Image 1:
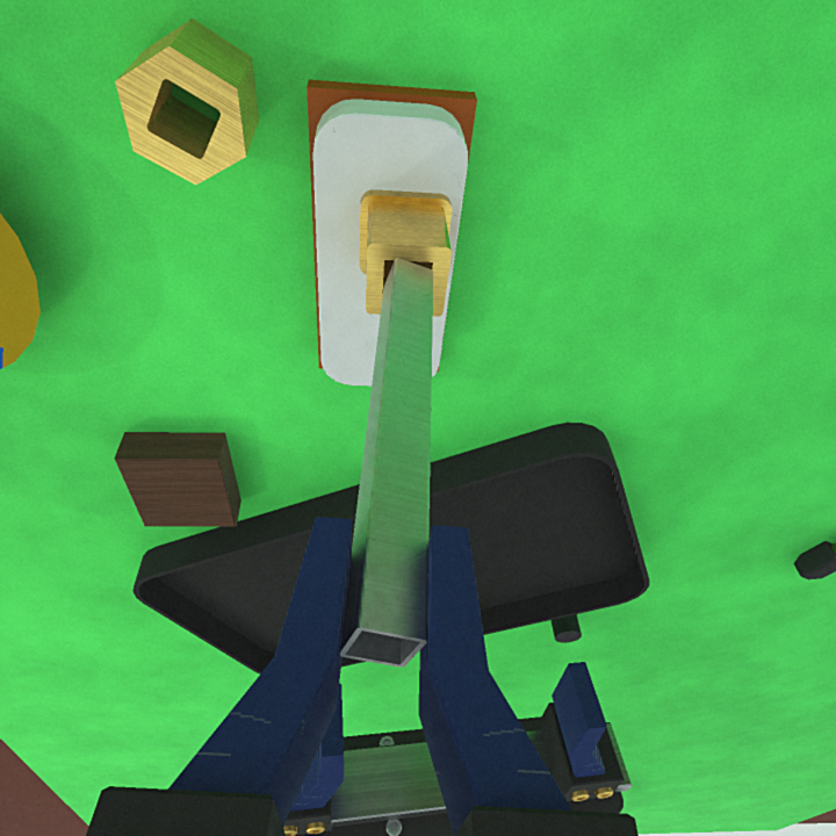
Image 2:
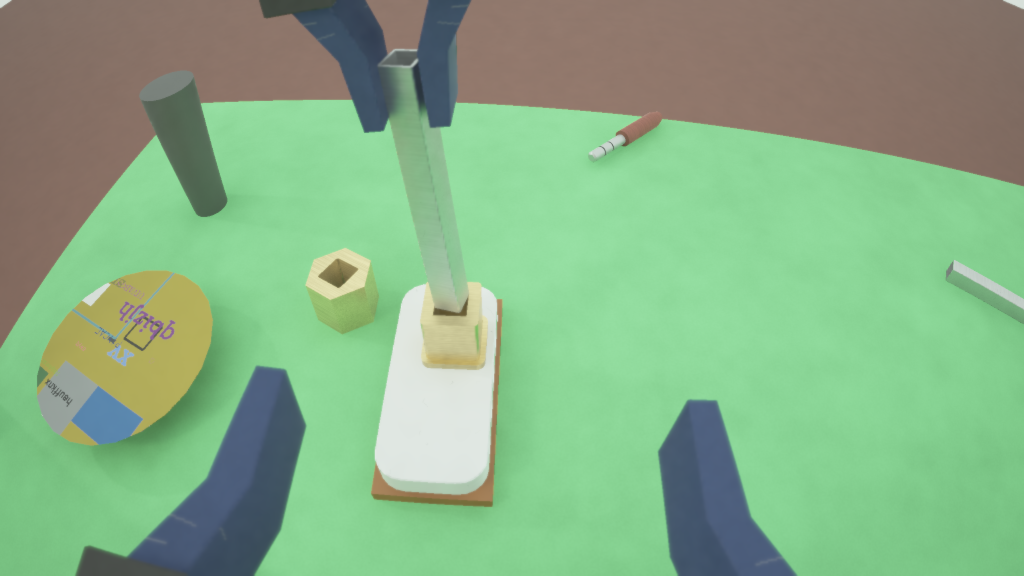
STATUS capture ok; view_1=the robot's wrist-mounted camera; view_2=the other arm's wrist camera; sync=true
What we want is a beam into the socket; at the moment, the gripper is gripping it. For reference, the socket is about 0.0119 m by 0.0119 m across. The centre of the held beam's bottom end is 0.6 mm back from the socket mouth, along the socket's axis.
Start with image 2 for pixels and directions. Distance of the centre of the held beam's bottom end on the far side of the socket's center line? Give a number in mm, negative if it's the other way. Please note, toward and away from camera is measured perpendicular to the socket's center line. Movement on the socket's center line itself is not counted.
0.8

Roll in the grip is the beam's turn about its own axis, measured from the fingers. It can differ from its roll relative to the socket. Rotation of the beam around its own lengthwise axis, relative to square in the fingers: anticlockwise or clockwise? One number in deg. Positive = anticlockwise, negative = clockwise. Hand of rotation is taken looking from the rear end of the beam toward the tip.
-16

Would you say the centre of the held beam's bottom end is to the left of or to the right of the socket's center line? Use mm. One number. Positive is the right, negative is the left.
0.3

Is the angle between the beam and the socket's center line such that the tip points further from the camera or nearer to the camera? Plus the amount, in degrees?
nearer, 1°

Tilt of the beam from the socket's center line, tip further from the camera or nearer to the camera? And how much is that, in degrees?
nearer, 1°

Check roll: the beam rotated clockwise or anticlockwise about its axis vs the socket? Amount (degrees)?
clockwise, 16°

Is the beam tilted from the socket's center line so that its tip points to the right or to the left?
right

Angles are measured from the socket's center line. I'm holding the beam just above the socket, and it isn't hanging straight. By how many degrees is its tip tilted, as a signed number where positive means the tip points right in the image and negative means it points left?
4°
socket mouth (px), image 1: (407,282)
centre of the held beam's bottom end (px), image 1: (408,280)
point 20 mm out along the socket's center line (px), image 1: (410,331)
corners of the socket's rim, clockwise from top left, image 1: (384,259), (433,262), (428,303), (382,301)
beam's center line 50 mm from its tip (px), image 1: (397,425)
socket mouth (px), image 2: (451,302)
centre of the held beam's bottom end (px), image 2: (451,299)
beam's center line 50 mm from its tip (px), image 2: (428,189)
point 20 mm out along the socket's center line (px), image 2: (447,263)
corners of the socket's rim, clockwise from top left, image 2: (436,289), (469,290), (466,316), (432,315)
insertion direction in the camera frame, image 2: [-0.01, 0.66, 0.75]
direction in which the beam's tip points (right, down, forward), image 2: [0.07, 0.66, 0.74]
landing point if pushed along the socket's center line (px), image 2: (452,300)
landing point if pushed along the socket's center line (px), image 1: (408,279)
